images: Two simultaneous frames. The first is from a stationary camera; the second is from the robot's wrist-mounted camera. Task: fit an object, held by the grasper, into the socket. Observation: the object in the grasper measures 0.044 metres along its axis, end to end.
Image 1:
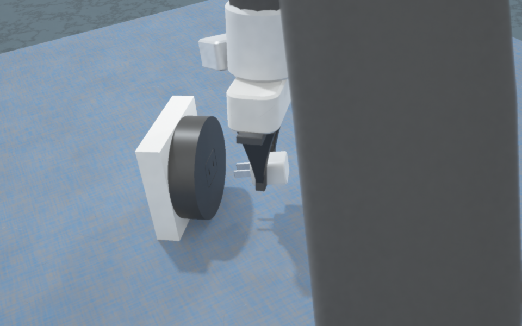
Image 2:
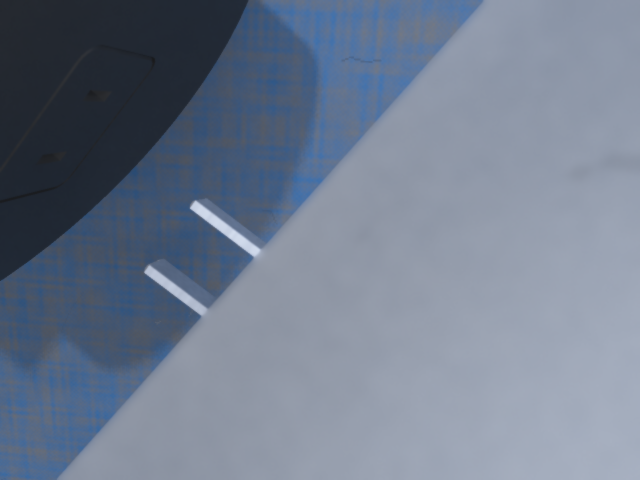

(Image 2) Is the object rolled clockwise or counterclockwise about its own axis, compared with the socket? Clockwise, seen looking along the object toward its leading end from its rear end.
Clockwise
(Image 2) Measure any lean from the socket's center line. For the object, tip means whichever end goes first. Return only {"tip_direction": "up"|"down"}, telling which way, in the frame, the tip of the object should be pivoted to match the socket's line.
{"tip_direction": "up"}
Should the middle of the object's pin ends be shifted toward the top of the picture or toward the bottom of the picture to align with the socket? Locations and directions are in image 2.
Up
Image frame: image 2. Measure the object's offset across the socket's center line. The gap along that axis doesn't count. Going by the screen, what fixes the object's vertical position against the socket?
Bring it higher
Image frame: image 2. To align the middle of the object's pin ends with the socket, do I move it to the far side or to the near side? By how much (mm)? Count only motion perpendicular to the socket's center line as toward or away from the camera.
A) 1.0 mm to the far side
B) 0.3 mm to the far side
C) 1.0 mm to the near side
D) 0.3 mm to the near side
C
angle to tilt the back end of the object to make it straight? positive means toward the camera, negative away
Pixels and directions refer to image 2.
-5.1°
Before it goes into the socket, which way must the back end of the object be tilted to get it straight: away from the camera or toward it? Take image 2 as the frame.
The back end must be tilted 5.1° away from the camera.
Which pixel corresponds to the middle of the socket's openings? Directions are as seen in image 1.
(211, 167)
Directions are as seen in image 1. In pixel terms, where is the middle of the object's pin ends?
(235, 170)
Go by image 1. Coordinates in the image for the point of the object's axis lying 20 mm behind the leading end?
(258, 169)
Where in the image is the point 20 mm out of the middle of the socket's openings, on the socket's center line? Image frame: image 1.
(233, 168)
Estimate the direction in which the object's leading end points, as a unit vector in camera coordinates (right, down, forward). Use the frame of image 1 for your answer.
[-0.98, 0.07, 0.17]
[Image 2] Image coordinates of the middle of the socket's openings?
(74, 127)
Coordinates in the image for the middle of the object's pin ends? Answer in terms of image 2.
(174, 233)
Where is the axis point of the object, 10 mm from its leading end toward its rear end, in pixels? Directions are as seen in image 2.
(224, 270)
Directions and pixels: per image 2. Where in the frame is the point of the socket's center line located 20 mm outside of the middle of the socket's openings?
(173, 213)
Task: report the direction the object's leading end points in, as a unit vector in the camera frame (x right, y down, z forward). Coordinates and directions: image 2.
[-0.80, -0.61, -0.02]
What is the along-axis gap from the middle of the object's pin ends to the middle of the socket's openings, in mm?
22.2
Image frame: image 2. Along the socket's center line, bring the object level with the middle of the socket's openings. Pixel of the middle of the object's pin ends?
(66, 139)
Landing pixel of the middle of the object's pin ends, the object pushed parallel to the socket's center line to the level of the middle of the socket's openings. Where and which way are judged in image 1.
(210, 169)
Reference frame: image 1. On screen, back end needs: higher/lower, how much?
Lower, 5.8°
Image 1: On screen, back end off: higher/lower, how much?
Higher, 5.8°
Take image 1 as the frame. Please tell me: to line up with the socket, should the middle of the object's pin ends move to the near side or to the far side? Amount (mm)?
1.9 mm to the far side
